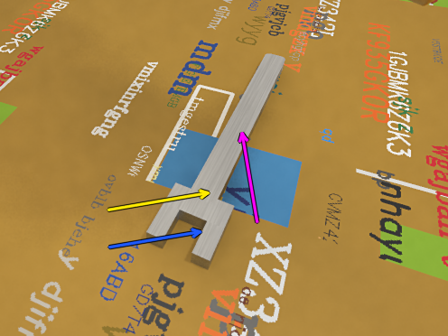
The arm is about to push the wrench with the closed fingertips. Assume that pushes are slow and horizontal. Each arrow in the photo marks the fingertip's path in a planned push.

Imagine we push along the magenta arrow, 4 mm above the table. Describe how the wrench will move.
It slides along with almost no turn.
